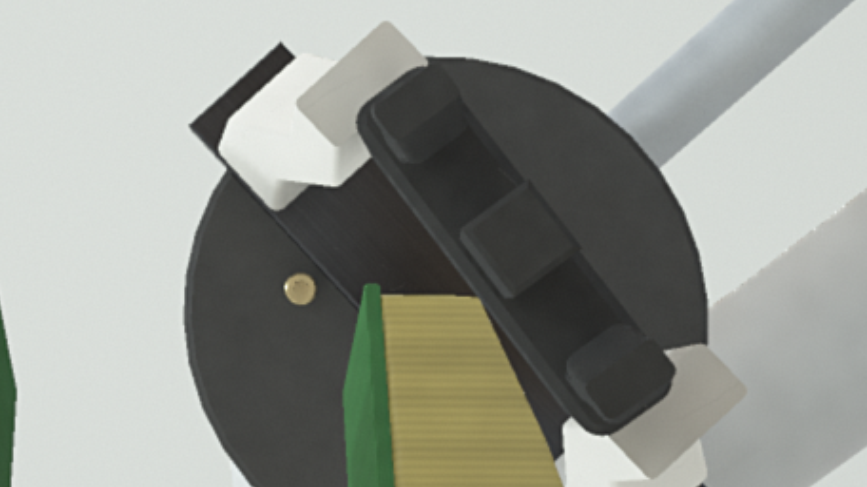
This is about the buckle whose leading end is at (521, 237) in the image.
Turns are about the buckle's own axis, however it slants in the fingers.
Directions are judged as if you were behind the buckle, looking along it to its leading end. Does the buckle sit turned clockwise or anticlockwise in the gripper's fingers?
Anticlockwise
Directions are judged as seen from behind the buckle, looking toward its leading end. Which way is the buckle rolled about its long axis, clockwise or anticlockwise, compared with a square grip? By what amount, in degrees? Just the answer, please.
6° anticlockwise
